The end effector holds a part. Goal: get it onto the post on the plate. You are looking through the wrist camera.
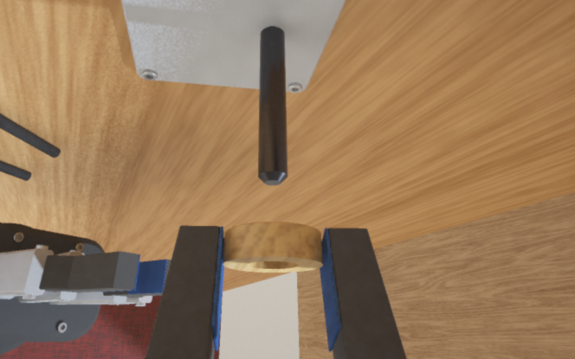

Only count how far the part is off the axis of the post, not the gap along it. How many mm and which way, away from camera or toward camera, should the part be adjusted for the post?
5.6 mm away from the camera.
